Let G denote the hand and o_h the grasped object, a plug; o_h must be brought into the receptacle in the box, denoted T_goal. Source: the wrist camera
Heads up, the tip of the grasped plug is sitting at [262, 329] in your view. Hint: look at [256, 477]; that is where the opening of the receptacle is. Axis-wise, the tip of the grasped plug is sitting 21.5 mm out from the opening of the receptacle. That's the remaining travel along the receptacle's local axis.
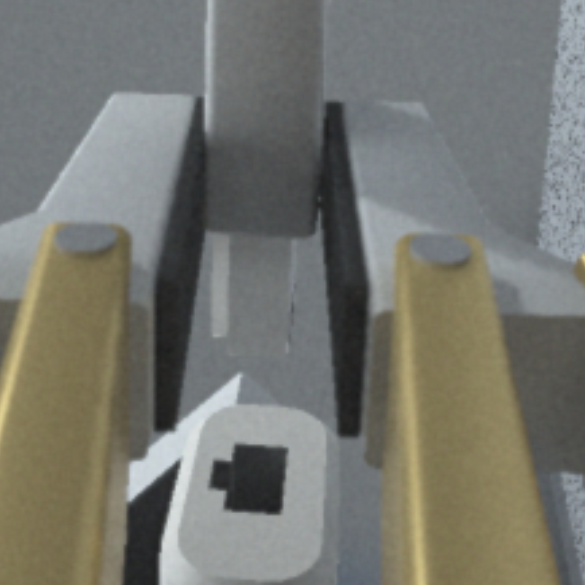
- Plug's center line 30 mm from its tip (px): [270, 75]
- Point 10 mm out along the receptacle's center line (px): [259, 405]
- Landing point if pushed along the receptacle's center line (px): [256, 491]

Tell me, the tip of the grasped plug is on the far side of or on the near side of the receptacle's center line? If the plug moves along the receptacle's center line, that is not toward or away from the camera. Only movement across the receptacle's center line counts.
Near side

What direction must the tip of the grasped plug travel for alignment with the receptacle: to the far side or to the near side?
Far side

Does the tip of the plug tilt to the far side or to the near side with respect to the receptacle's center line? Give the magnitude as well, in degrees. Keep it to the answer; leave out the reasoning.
Near side, 3°

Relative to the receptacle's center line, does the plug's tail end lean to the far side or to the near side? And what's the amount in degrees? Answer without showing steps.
Far side, 3°

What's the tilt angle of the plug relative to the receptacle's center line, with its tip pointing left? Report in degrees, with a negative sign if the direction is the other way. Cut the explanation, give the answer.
0

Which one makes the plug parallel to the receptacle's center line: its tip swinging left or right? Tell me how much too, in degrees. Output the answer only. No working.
0°
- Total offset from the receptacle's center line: 2.3 mm
